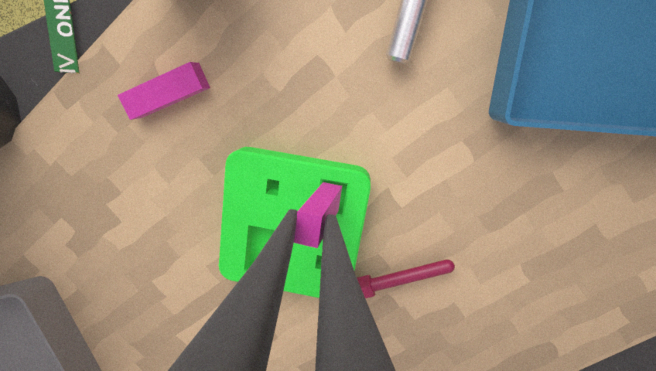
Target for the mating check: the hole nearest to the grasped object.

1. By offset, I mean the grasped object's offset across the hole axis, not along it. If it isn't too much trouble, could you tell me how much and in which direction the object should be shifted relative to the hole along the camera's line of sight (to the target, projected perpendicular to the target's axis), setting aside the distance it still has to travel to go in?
2 mm away from the camera
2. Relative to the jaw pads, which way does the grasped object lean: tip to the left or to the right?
Right
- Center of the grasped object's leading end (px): (330, 196)
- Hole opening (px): (332, 198)
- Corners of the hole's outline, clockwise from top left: (322, 180), (347, 185), (342, 215), (317, 210)
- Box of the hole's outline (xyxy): [317, 180, 347, 215]
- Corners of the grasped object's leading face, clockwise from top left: (323, 182), (342, 186), (338, 211), (319, 207)
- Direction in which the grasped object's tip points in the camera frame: [0.21, -0.26, 0.94]
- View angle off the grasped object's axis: 21 degrees
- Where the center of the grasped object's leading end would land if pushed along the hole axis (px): (331, 195)
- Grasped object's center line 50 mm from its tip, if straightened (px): (320, 227)
